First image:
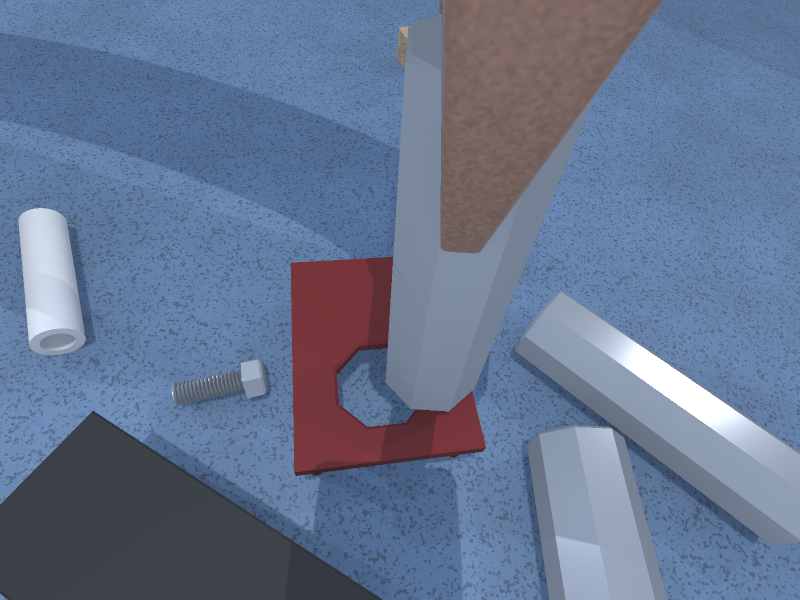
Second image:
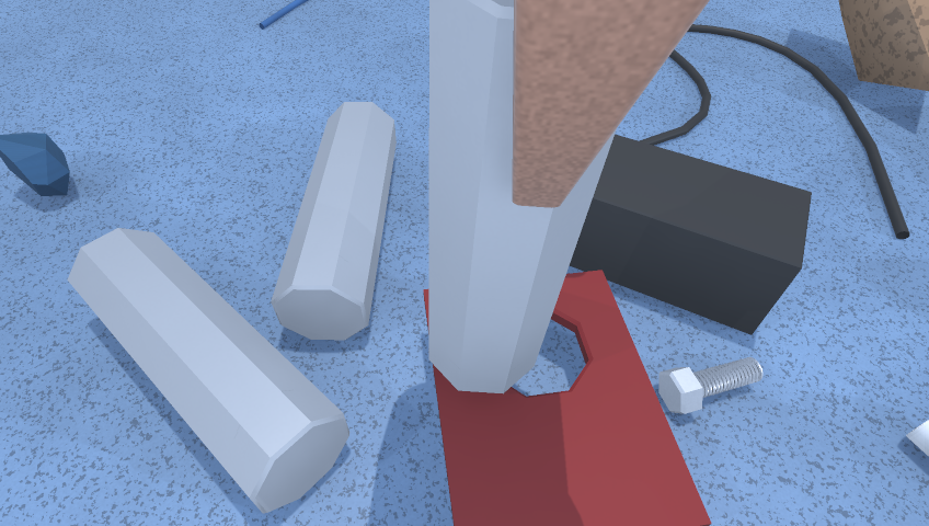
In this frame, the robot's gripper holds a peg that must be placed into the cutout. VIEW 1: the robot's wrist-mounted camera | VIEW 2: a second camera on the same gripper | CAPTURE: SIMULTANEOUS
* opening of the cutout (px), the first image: (381,381)
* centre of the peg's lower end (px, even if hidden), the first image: (429,370)
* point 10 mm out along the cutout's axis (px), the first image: (383,368)
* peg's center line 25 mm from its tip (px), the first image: (439,328)
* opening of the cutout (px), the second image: (535,346)
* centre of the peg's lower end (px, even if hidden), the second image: (481,345)
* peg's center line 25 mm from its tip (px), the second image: (490,294)
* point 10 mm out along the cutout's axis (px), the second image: (539,326)
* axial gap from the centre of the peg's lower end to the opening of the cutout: 0.0044 m
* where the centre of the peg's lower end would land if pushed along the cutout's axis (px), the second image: (481,353)
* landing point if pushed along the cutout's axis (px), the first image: (427,376)

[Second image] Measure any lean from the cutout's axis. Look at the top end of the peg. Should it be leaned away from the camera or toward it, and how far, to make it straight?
Away from the camera, 3.5 degrees

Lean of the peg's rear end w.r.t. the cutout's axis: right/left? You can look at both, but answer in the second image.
right

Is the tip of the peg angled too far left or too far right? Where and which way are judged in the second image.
Too far left

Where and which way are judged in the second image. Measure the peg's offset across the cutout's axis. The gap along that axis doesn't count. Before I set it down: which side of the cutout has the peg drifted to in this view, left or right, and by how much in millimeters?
Left, 14.9 millimeters

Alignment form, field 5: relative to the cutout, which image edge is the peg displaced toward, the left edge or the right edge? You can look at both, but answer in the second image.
Left edge

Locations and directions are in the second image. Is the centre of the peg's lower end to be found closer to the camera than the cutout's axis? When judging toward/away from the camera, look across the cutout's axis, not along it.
yes
